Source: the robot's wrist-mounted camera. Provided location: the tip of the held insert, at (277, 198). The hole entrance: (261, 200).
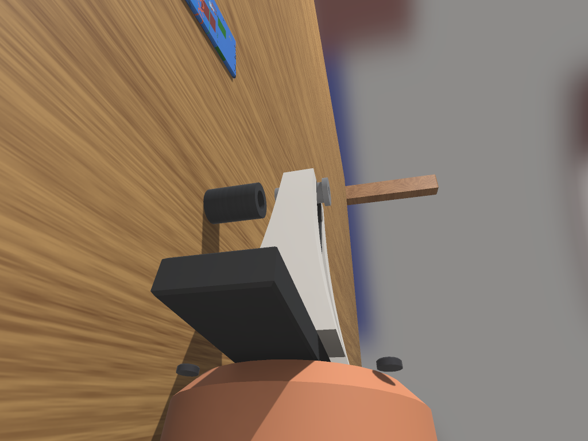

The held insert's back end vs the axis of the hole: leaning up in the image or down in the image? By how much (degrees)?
0°
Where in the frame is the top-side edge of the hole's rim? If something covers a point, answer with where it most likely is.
(259, 190)
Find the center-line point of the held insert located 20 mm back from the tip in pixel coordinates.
(328, 191)
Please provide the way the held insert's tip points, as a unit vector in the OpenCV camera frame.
[-0.97, 0.11, 0.20]
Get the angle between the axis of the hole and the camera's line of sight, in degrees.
73°
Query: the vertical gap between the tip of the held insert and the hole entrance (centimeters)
0.67 cm
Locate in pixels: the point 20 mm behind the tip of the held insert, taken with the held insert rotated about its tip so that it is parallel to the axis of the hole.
(328, 191)
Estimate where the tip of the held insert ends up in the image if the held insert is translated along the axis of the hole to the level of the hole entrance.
(261, 200)
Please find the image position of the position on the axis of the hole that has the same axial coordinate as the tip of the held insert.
(277, 198)
